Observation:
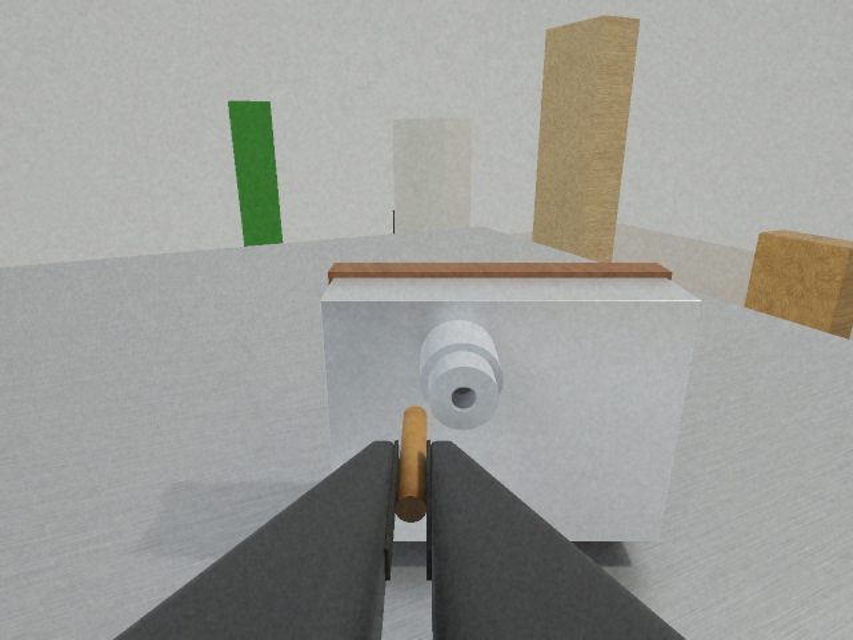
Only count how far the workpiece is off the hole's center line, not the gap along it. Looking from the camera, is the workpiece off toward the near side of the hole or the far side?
Near side
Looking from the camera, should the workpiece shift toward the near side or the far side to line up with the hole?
Far side
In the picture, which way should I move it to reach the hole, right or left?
right
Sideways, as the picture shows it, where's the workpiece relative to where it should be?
Too far left
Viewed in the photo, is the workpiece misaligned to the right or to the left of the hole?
Left
